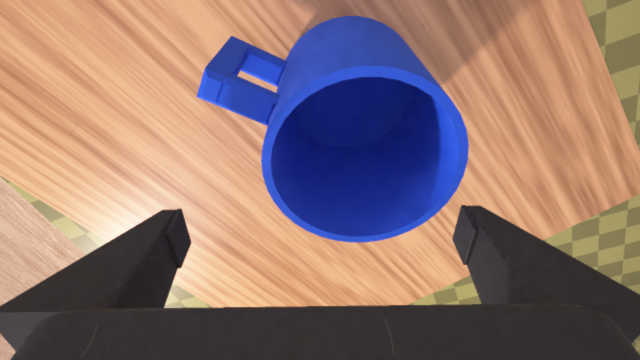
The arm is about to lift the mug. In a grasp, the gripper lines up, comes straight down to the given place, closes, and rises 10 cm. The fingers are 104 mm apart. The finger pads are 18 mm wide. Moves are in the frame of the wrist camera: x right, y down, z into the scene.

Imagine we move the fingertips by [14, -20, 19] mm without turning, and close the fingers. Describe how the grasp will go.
It's held firmly, and lifts cleanly.

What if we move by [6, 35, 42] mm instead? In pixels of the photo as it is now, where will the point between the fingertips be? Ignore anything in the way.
[333, 283]

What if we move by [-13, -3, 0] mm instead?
[288, 215]

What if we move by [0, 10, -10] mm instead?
[322, 255]

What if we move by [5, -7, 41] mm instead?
[330, 199]
